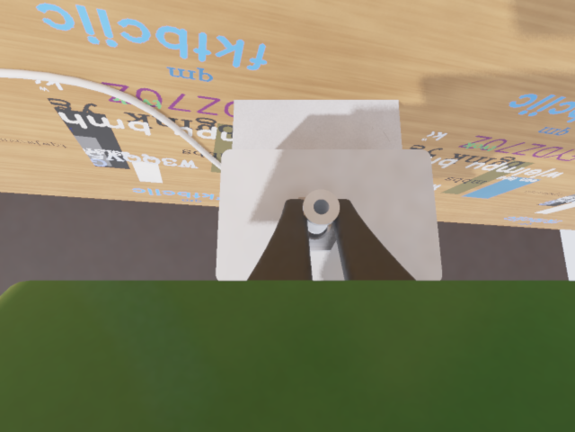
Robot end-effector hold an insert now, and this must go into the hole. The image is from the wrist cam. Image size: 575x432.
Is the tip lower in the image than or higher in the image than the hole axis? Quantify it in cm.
0.00 cm
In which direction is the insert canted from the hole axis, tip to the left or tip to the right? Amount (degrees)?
0.1° left
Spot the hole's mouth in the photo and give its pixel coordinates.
(314, 223)
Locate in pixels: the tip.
(316, 222)
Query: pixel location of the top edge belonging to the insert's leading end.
(315, 211)
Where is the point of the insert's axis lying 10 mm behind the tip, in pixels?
(318, 215)
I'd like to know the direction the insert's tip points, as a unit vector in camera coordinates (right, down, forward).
[0.00, 0.23, 0.97]
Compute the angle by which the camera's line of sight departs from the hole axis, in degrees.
13.2
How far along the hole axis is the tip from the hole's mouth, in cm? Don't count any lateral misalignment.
Hard to tell when looking along the axis: probably 0.00 to 1.10 cm. A look from the side would settle it.
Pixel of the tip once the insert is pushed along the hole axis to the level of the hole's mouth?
(315, 223)
